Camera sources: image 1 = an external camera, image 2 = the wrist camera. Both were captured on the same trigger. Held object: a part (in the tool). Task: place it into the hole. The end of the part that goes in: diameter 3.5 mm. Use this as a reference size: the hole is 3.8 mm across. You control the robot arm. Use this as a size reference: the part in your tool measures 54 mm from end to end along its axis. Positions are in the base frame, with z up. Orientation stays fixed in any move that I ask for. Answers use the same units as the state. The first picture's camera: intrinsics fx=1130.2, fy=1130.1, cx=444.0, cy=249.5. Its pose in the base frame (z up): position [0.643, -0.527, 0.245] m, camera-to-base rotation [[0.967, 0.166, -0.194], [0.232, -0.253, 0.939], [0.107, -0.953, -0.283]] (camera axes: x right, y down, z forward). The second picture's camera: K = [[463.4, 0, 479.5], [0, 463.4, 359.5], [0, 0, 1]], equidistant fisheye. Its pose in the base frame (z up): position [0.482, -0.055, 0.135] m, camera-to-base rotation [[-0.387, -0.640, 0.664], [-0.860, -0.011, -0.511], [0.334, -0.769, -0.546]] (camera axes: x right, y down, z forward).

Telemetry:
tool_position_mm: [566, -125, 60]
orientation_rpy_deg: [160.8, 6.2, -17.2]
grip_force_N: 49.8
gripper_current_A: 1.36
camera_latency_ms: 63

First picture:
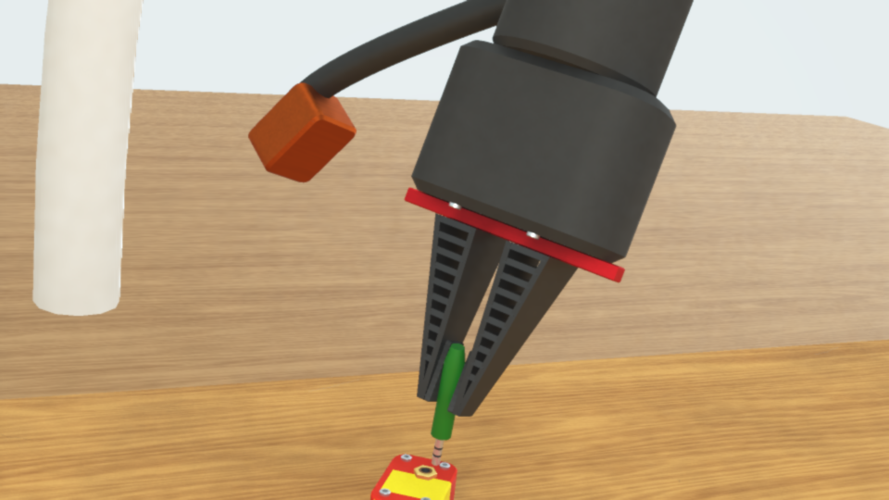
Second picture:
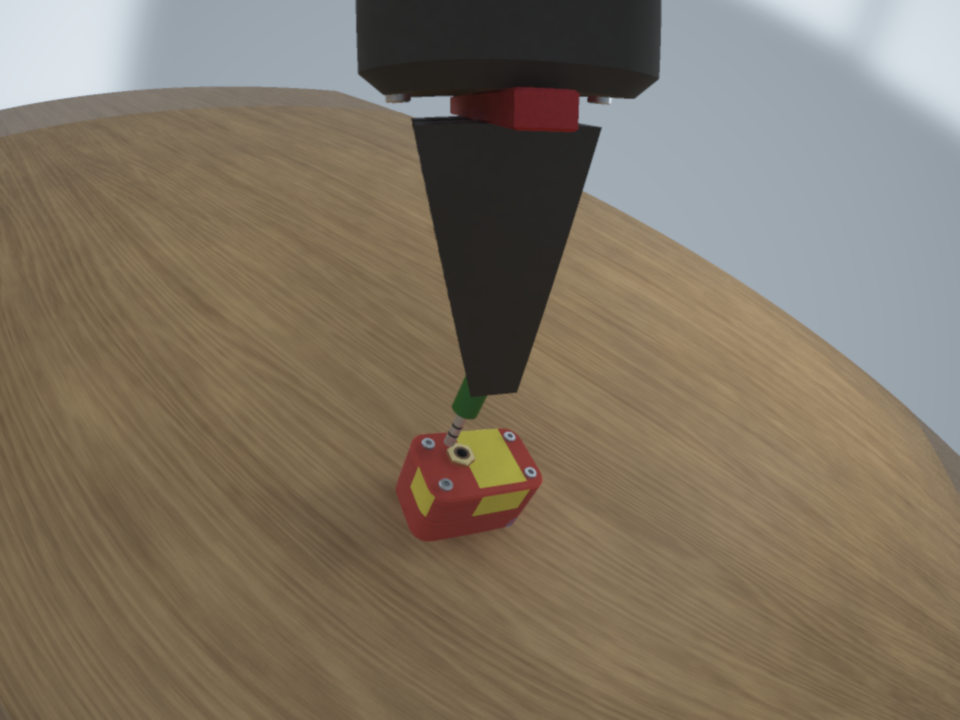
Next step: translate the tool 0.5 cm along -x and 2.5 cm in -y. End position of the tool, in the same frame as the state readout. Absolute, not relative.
[561, -150, 60]
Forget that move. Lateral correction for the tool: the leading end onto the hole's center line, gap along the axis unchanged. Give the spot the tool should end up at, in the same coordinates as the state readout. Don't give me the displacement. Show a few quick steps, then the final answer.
Now at [566, -125, 60]
Move by [-3, -4, 0]
x: 566 - 3 = 563
y: -125 - 4 = -129
z: 60 + 0 = 60
Final answer: [563, -129, 60]
